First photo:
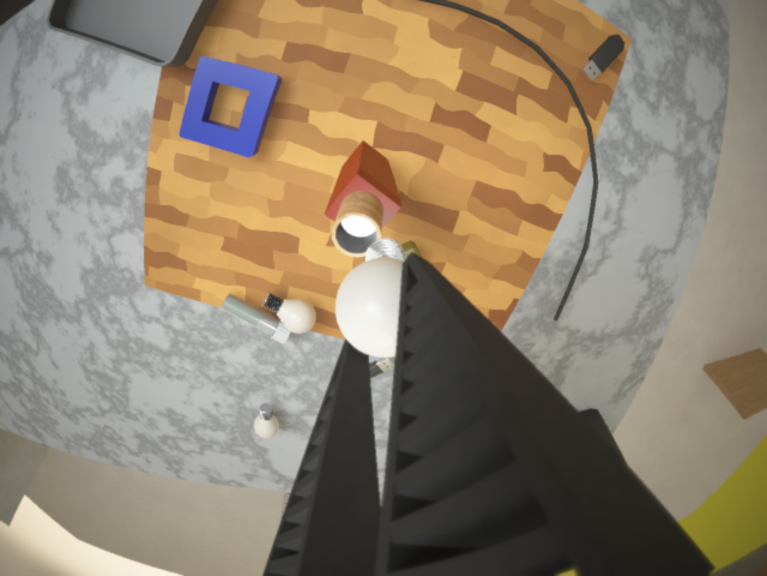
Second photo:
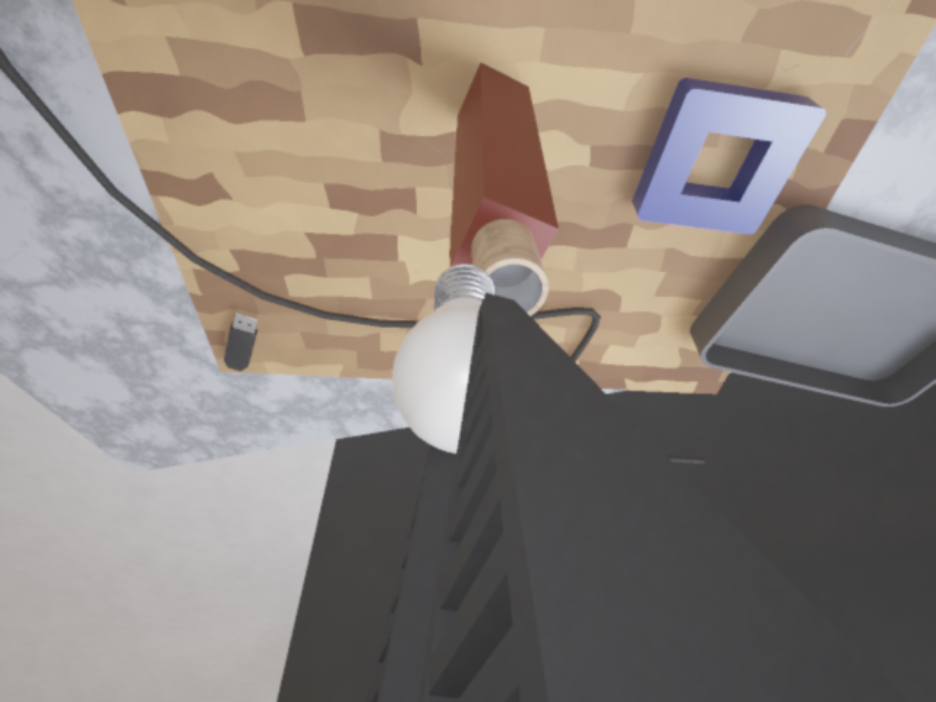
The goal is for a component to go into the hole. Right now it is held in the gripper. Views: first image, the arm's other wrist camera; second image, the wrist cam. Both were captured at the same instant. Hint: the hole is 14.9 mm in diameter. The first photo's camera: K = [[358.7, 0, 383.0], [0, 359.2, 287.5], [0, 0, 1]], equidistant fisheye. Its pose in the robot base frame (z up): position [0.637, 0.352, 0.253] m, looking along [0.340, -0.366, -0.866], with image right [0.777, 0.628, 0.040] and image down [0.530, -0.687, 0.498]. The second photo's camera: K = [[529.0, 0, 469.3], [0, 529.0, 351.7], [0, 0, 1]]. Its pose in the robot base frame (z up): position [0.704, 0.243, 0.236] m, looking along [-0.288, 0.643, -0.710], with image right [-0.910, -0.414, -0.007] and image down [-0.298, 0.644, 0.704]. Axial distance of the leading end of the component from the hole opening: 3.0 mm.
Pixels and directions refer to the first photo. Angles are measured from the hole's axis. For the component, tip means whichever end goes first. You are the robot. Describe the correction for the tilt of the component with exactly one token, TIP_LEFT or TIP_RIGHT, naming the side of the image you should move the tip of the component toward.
TIP_RIGHT
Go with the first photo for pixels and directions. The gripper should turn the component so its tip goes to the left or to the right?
So the tip goes to the right.
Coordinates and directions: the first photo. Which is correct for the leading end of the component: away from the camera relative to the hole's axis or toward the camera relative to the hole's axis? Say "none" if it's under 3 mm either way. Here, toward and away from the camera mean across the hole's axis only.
Away
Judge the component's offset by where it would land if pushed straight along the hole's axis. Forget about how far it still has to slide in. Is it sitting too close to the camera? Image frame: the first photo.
No
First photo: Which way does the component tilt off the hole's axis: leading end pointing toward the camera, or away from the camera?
Away
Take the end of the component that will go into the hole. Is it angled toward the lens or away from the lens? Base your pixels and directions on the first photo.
Away from the lens
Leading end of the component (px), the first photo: [385, 255]
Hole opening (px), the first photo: [356, 235]
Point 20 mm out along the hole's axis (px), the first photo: [349, 265]
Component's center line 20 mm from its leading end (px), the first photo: [385, 286]
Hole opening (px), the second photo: [512, 291]
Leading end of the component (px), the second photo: [464, 288]
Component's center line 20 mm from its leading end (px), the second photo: [465, 342]
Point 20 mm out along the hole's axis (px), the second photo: [522, 340]
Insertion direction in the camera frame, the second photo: [-0.05, -0.62, 0.79]
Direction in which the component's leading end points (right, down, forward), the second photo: [-0.02, -0.65, 0.76]
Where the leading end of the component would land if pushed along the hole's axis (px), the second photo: [463, 281]
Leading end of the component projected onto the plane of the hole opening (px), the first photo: [385, 250]
